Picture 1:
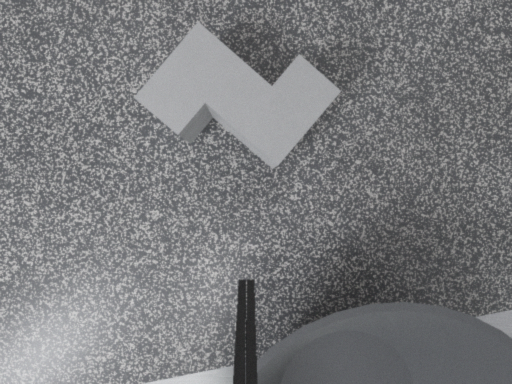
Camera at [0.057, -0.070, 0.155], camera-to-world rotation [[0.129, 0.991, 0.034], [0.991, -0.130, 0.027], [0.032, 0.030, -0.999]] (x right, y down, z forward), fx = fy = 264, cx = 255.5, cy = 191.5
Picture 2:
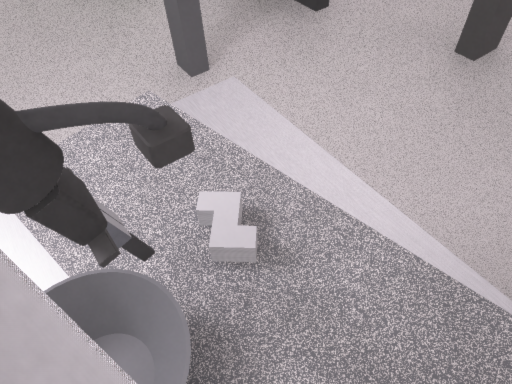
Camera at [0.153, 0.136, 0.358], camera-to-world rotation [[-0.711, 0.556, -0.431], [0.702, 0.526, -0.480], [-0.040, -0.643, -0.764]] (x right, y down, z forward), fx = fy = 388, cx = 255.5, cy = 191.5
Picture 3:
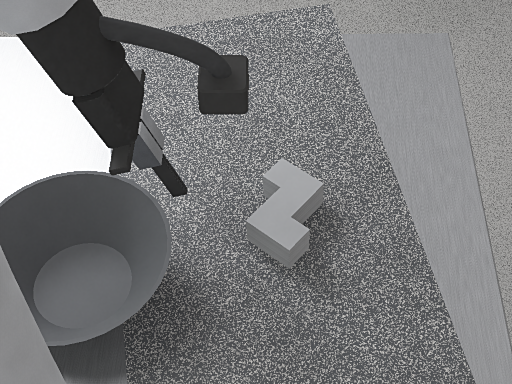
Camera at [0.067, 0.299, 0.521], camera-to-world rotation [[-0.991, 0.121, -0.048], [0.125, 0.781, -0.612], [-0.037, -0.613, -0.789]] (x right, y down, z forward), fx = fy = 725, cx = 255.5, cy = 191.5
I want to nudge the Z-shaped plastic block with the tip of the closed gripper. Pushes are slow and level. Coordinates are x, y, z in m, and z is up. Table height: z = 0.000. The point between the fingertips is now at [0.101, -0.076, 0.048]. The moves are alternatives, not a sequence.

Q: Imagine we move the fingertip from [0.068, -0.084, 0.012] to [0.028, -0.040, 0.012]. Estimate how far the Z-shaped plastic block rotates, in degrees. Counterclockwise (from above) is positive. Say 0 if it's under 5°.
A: 34

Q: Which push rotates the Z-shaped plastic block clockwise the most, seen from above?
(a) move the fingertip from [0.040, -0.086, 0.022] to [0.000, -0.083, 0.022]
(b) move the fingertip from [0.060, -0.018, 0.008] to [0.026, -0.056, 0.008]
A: (a)

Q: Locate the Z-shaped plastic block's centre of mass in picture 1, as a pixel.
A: [239, 103]

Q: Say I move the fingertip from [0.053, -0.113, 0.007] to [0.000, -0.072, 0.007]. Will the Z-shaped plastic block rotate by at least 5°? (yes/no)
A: yes

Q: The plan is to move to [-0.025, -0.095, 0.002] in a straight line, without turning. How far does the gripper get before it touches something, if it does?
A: About 0.081 m

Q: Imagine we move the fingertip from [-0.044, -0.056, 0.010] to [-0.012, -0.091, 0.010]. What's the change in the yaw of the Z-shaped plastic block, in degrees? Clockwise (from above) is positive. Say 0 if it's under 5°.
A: -26

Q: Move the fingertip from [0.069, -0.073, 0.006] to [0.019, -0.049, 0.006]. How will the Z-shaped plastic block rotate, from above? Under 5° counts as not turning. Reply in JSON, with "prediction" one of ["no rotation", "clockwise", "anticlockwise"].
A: {"prediction": "anticlockwise"}

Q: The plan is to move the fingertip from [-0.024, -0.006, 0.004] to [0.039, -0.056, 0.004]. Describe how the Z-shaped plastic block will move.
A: It slides, and turns clockwise by about 50° (seen from above).

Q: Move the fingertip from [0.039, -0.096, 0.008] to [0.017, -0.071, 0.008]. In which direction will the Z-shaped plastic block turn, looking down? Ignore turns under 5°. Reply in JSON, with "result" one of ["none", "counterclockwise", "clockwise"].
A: {"result": "none"}

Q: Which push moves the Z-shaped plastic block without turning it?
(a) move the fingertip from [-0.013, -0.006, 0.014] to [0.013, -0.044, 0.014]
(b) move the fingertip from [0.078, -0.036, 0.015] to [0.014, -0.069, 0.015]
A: (b)
